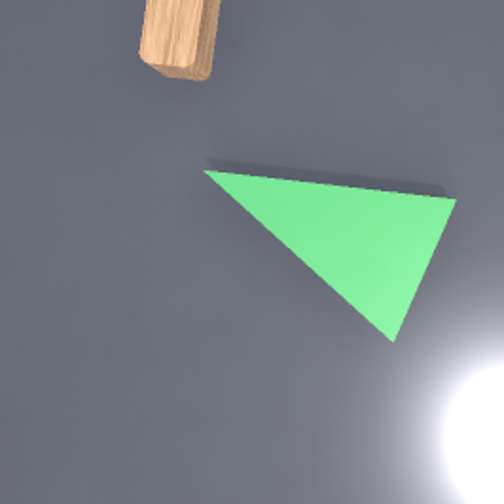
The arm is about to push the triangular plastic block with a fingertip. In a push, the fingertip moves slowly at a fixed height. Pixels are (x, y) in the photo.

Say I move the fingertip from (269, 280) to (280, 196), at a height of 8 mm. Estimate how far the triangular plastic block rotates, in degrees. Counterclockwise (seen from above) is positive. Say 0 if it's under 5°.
-26
